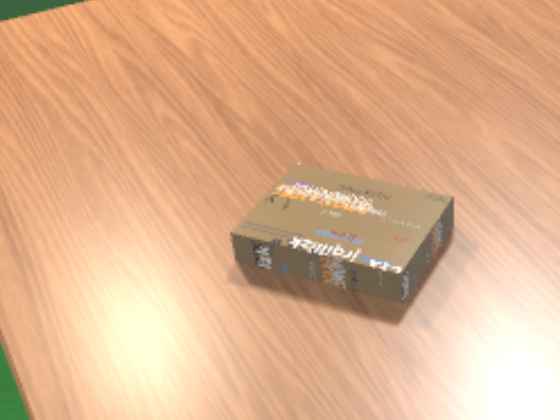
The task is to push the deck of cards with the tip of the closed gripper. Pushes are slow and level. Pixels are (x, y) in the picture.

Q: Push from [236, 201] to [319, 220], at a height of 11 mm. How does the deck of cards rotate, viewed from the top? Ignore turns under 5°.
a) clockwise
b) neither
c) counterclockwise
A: b
